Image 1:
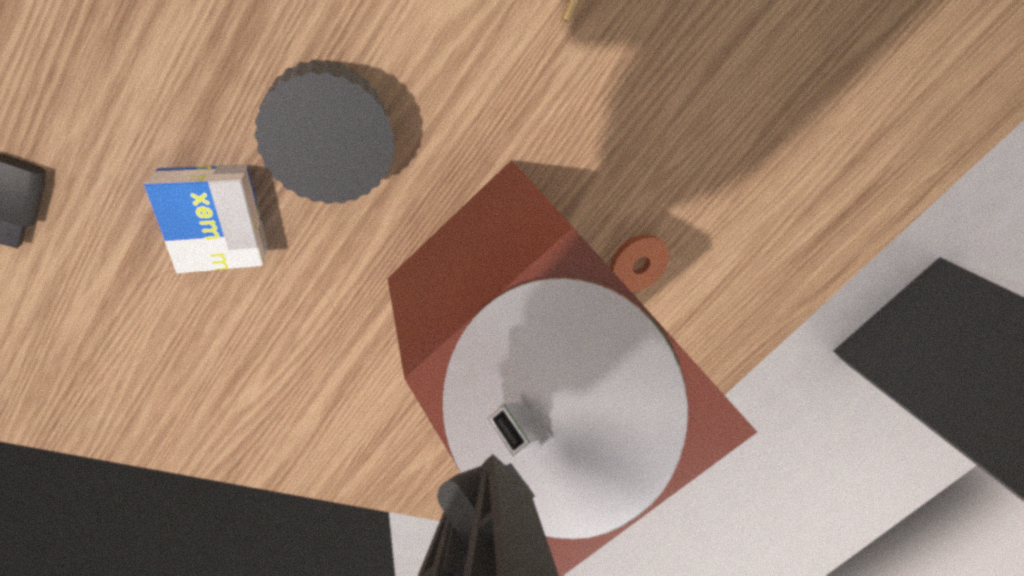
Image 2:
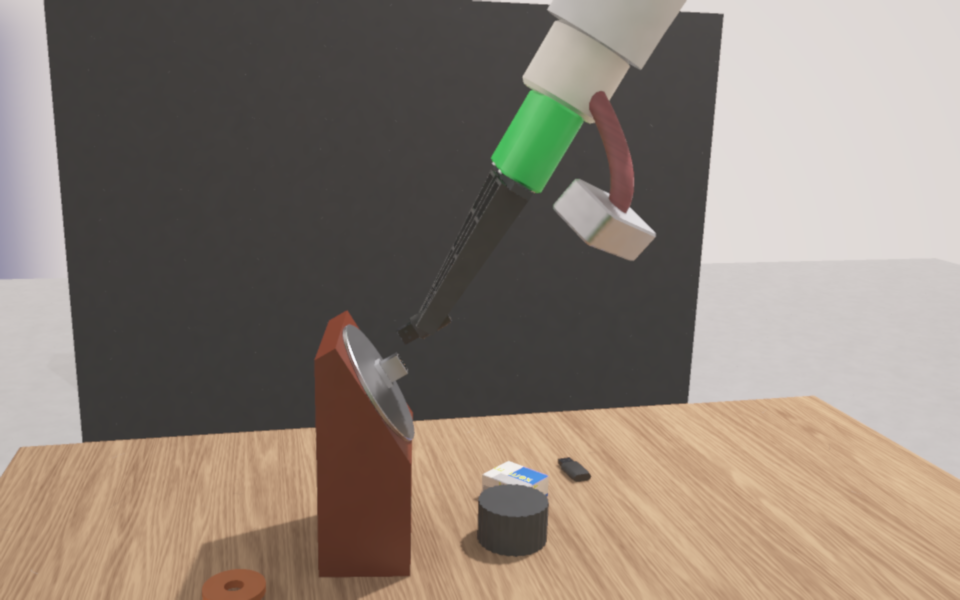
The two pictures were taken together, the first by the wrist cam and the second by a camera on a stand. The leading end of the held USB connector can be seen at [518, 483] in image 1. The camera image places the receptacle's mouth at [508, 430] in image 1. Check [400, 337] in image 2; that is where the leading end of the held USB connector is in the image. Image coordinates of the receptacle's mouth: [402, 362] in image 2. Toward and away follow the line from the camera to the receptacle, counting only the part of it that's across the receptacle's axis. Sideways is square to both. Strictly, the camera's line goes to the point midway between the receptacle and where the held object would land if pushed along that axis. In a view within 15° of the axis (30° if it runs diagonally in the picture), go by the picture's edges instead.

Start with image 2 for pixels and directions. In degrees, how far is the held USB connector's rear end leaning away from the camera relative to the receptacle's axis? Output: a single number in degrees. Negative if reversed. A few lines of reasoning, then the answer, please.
If it were straight, the held USB connector would be seen about 81° from end-on
It's seen about 81° from end-on
Its rear end leans 81 - 81 = 0°
Answer: 0
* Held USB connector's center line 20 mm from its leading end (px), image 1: [490, 497]
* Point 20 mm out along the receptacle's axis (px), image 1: [482, 436]
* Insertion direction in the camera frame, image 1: [0.37, 0.18, 0.91]
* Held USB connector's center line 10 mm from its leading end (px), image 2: [413, 330]
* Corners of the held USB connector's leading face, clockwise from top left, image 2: [396, 329], [405, 343], [405, 345], [396, 331]
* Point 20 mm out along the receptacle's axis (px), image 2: [427, 348]
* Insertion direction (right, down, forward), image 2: [-0.87, 0.49, 0.06]
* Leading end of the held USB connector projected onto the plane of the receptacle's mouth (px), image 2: [391, 342]
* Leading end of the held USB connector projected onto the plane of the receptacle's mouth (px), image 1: [527, 478]
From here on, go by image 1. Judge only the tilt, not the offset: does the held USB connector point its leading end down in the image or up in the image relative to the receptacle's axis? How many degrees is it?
0 deg
